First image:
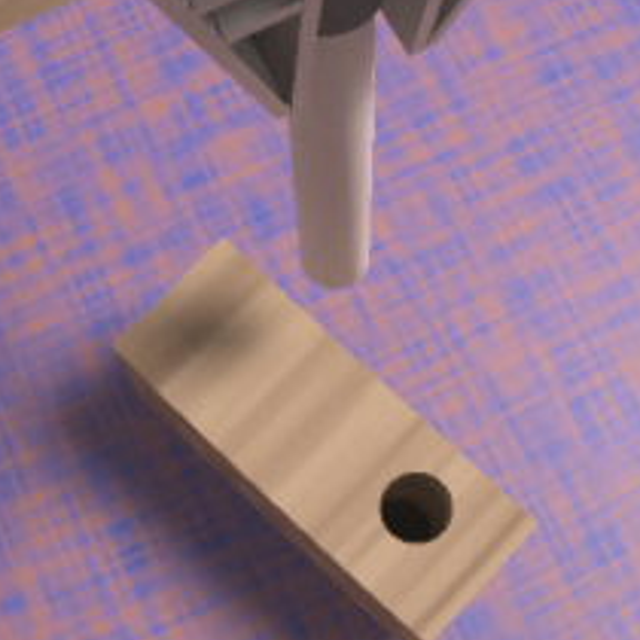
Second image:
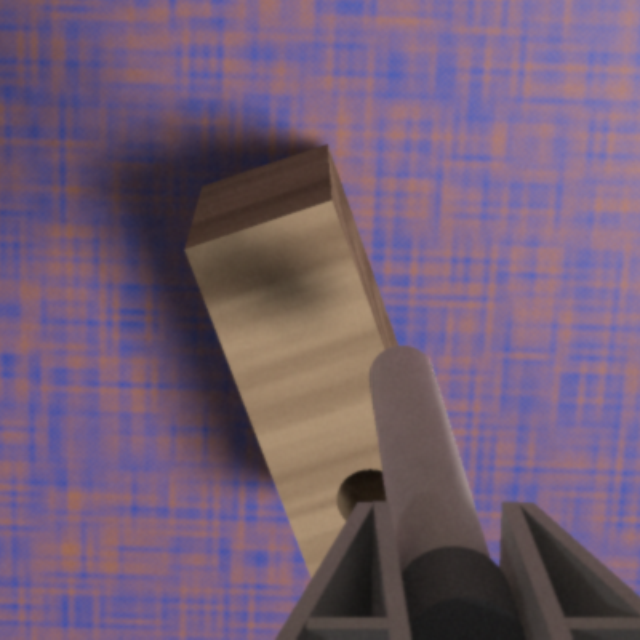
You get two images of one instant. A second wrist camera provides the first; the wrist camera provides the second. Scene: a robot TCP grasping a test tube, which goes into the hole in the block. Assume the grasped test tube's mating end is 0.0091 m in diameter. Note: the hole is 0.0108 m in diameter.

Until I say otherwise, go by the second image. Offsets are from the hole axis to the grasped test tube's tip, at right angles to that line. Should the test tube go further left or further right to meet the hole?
left

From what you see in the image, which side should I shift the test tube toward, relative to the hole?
The left

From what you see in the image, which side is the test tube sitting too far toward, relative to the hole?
The right

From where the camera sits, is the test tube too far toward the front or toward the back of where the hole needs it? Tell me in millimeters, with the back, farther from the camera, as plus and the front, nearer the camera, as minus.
-31.7 mm

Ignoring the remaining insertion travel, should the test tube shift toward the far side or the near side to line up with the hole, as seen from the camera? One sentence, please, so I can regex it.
It should shift toward the far side.

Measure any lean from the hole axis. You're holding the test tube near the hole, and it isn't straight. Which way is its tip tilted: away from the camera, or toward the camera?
away
